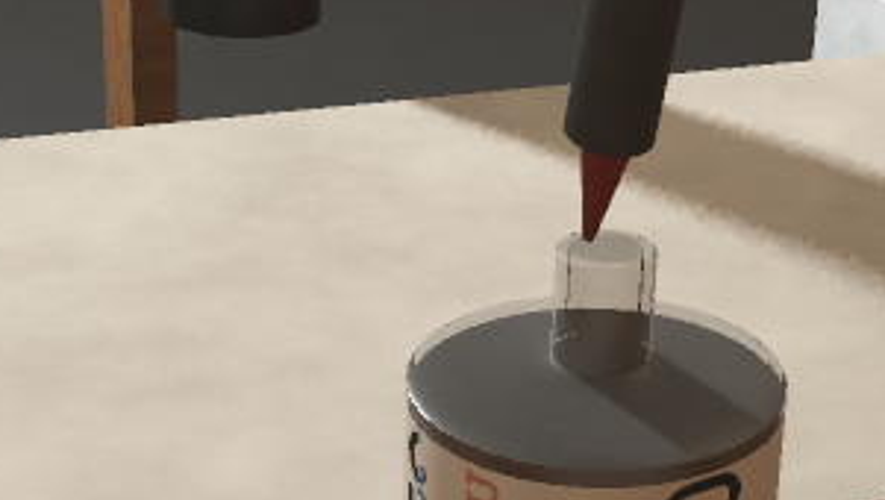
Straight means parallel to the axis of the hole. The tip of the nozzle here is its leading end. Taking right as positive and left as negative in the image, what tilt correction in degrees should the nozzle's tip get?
7°

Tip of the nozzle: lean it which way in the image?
Right

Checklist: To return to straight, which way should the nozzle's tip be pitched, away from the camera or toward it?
The tip should be pitched 4° toward the camera.

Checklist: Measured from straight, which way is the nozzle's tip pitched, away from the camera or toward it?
The tip is pitched 4° away from the camera.

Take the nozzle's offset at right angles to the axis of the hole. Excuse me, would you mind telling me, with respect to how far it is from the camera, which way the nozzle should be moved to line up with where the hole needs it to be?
Nearer the camera

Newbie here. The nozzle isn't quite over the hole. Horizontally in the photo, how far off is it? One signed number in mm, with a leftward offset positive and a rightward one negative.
+3.2 mm

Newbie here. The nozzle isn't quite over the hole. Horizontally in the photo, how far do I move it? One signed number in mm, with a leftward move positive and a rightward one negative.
-3.2 mm
